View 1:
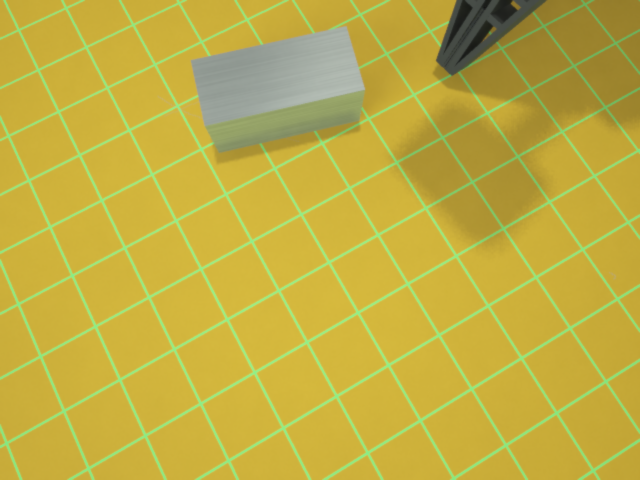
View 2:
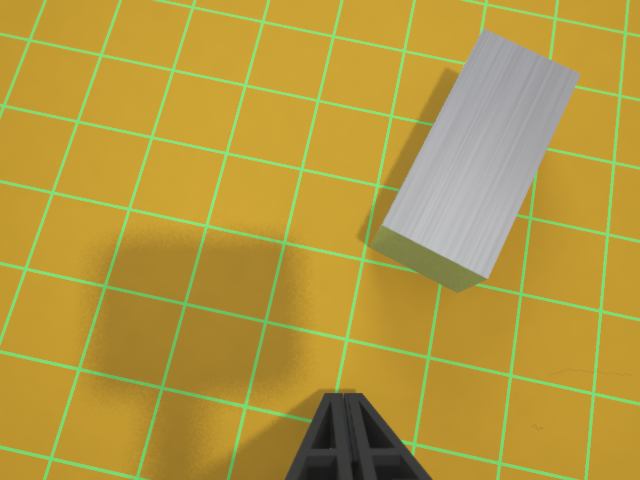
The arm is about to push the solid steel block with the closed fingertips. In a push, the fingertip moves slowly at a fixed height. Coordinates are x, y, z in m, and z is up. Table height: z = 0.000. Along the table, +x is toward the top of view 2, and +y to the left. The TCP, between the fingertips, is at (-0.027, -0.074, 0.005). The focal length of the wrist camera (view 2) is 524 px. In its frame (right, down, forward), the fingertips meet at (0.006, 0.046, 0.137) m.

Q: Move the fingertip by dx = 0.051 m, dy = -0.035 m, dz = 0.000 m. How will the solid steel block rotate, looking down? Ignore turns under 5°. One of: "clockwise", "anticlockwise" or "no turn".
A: anticlockwise

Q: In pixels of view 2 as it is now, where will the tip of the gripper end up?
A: (464, 229)

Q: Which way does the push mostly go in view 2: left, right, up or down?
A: up

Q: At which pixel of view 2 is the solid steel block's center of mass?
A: (470, 164)

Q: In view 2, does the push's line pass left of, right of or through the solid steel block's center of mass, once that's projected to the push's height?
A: Right of it

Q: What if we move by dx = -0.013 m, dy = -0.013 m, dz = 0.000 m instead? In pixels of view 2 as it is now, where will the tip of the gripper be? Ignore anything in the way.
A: (394, 470)

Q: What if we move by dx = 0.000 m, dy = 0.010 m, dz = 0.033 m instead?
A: (306, 431)
